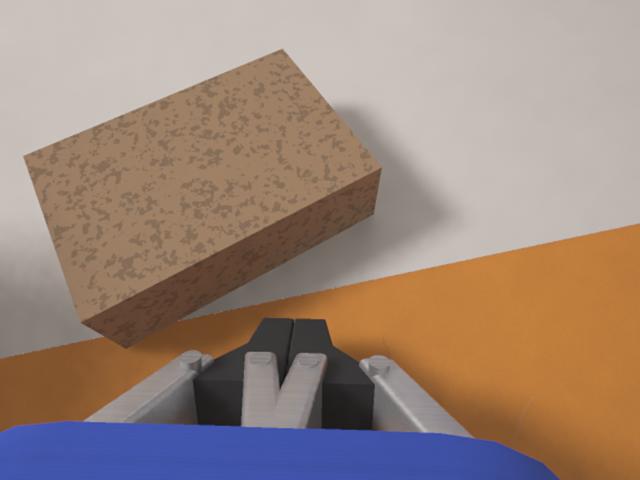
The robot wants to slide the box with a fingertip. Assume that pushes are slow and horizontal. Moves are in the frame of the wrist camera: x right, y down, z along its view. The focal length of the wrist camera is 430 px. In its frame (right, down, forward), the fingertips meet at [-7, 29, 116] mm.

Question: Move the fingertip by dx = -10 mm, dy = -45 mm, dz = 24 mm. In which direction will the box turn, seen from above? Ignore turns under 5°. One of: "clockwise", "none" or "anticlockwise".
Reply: anticlockwise
